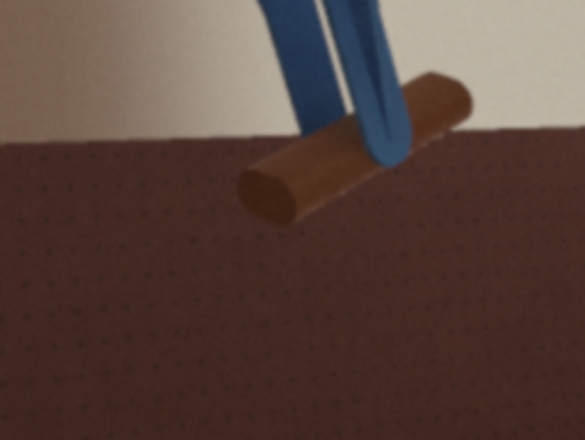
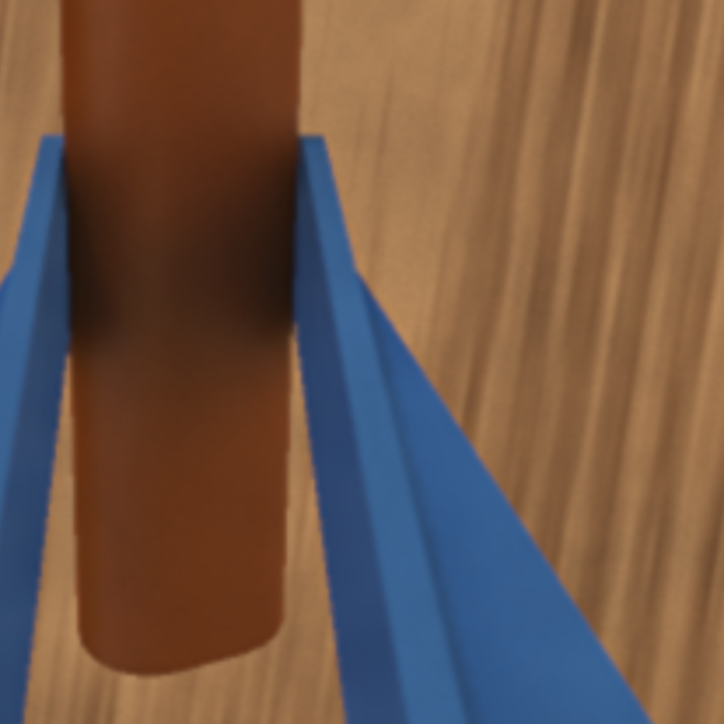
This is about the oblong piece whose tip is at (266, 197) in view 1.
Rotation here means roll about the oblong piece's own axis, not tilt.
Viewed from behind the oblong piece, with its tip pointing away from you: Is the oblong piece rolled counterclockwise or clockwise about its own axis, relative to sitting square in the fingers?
Counterclockwise
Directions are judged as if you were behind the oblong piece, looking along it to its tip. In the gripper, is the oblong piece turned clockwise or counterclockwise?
Counterclockwise
